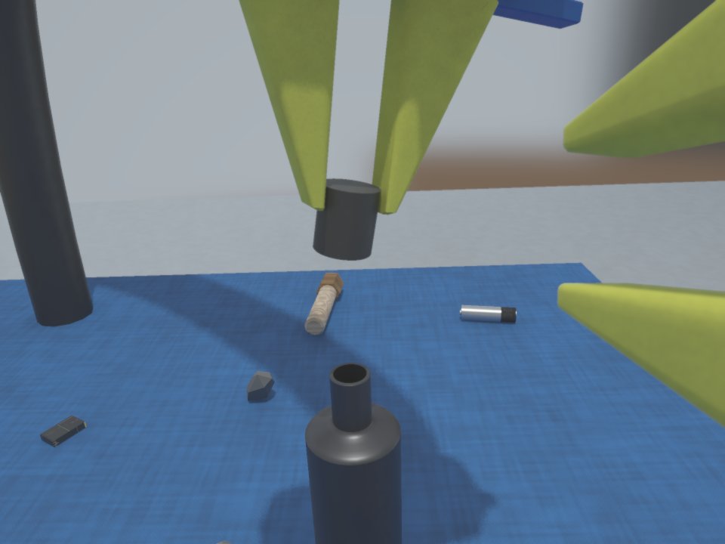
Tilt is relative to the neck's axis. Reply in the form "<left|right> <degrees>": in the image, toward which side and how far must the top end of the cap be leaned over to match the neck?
left 10
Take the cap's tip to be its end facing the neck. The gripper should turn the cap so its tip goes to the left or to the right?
So the tip goes to the right.
